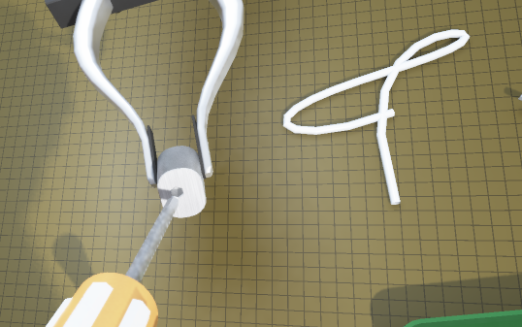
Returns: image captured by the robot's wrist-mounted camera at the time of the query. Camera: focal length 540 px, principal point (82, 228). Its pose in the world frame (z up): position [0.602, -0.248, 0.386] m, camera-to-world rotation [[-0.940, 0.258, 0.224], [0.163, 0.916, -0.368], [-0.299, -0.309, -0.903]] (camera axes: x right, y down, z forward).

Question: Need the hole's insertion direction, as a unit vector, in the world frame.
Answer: [-0.08, -0.84, -0.54]

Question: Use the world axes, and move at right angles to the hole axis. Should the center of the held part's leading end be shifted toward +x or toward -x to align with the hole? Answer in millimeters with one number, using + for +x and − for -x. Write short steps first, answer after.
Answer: Move to the right ≈ 1.4 mm, along [-0.98, 0.18, -0.12]
Move away from the viewer ≈ -0.2 mm, along [0.20, 0.51, -0.83]
x: 1.4 × -0.98 + -0.2 × 0.2 = -1.4 mm
So: -1.4

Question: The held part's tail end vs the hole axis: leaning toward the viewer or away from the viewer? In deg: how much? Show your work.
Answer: Tip at (173, 201)
50 mm back along its center line: (140, 263)
If it were straight, that would be at (178, 302)
The difference has a component of 33.6 px toward the viewer
At about 2.51 px/mm, that's 33.6 / 2.51 = 13.4 mm
Its tail end leans asin(13.4 / 50) = 16° that way, so its tip points away from the viewer
So: 16° toward

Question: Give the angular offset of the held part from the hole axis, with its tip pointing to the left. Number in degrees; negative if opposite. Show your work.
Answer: Tip at (173, 201)
50 mm back along its center line: (140, 263)
If it were straight, that would be at (178, 302)
The difference has a component of 34.4 px to the left
At about 3.51 px/mm, that's 34.4 / 3.51 = 9.8 mm
Its tail end leans asin(9.8 / 50) = 11° that way, so its tip points to the right
So: -11

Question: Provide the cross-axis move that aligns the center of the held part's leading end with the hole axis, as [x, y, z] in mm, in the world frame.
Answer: [-1.4, 0.2, 0.0]

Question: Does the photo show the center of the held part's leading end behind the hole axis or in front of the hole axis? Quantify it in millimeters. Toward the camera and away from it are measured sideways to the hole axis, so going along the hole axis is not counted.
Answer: 0.2 mm behind

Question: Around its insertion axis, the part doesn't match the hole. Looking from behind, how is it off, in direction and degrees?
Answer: Clockwise by 12°

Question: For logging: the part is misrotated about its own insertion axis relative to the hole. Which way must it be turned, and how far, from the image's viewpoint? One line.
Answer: counterclockwise 12 degrees

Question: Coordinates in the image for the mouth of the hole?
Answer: (176, 192)

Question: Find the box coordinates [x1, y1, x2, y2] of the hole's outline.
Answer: [170, 187, 182, 197]

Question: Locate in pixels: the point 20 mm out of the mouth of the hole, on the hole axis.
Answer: (178, 226)

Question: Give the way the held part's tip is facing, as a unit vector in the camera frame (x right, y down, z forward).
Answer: [0.33, -0.39, 0.86]

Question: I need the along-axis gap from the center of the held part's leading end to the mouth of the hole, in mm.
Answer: 5.5

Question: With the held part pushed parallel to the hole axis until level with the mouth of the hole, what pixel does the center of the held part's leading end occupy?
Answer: (172, 193)

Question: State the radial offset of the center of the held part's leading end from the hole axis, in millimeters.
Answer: 1.4
